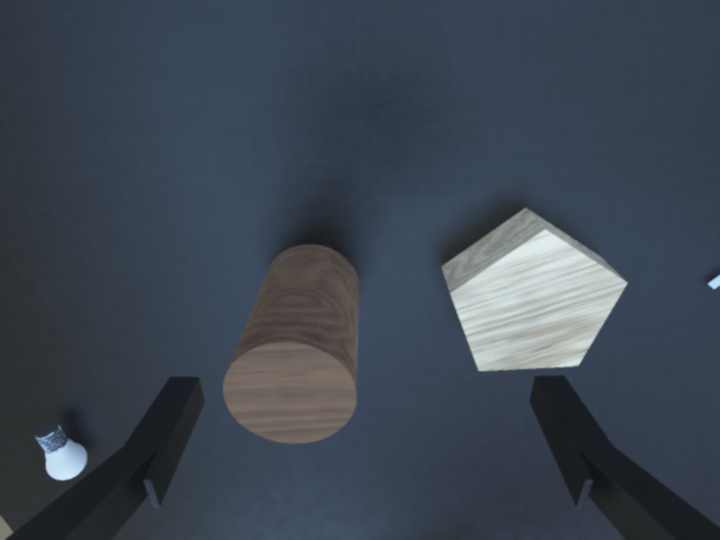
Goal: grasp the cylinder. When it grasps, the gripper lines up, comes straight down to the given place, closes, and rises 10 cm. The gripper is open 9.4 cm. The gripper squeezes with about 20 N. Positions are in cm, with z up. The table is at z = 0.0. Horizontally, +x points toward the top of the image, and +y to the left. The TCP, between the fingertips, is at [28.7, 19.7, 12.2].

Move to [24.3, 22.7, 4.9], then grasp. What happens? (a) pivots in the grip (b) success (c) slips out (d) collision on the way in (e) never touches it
b

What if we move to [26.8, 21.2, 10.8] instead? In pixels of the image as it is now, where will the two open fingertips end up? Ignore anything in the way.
[181, 402] and [462, 402]

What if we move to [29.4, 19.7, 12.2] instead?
[198, 369] and [536, 368]

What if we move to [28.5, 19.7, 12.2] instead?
[203, 393] and [530, 392]
